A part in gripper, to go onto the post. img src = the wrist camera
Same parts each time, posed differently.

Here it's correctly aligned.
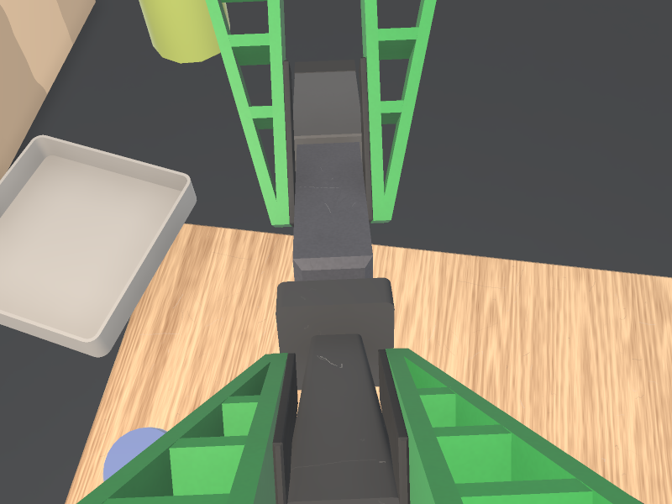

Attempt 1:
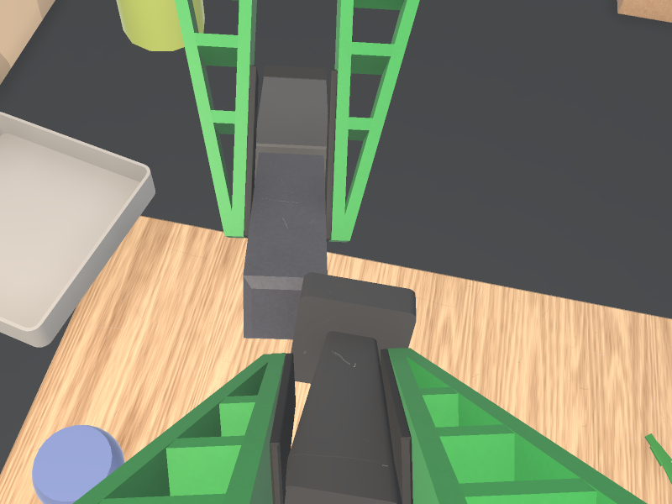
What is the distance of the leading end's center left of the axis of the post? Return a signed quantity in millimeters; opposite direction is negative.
-15.1

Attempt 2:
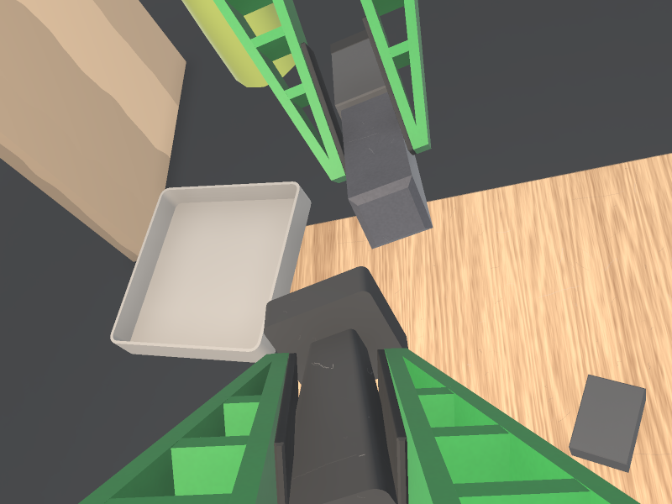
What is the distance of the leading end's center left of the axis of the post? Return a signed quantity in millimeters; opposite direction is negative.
+16.0

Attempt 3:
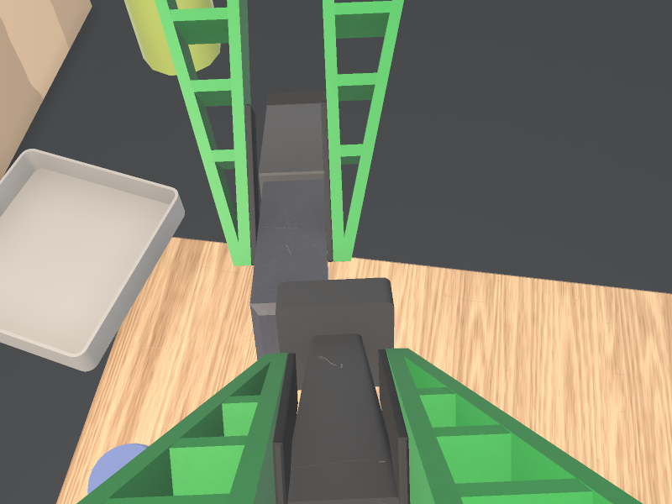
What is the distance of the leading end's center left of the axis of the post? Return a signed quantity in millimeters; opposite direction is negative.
-10.2
